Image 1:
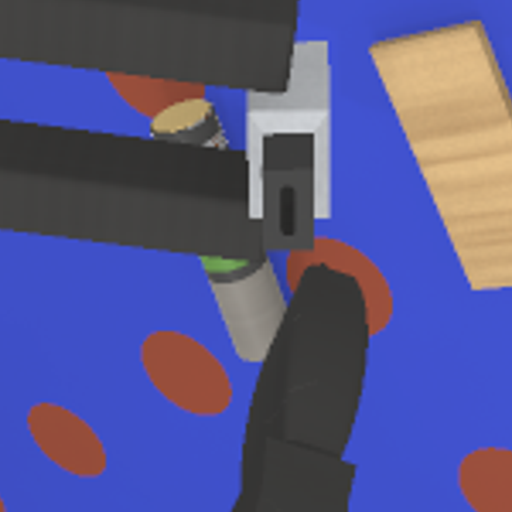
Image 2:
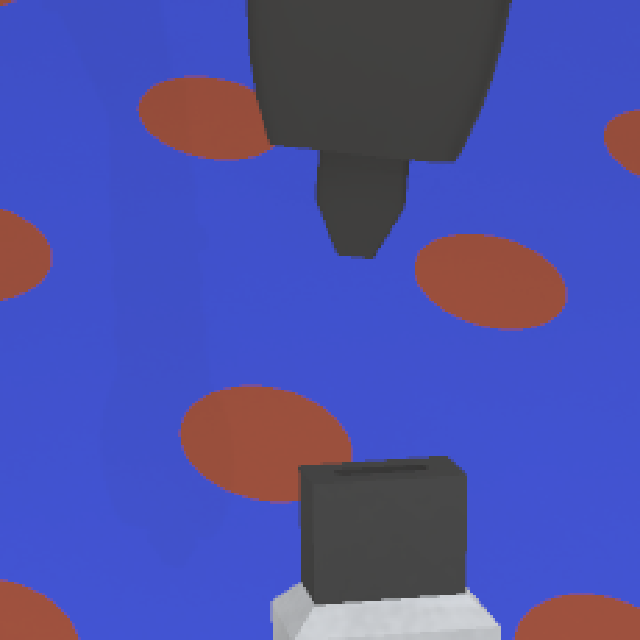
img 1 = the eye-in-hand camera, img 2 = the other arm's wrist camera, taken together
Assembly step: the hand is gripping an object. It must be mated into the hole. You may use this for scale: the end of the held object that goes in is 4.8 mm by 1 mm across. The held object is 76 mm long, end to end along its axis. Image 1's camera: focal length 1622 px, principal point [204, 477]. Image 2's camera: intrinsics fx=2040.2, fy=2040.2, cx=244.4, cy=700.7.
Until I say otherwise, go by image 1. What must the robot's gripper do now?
Tilt the object's tail end 5° right and 5° towards the camera, pivoting on its tip. Roll it 20° counterclockwise, as seen from its tail end. Shift the object 2.8 mm left and 0.8 mm away from the camera. Then guide it straight in.
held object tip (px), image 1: [319, 270]
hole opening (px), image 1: [288, 211]
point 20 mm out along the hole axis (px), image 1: [286, 339]
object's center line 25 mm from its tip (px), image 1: [293, 482]
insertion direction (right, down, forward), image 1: [0.05, -0.64, 0.76]
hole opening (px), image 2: [381, 470]
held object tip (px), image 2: [355, 256]
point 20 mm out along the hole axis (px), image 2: [377, 83]
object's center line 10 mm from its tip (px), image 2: [373, 61]
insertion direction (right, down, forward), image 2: [0.03, 0.94, 0.34]
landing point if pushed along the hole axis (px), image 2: [358, 459]
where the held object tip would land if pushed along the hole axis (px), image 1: [319, 203]
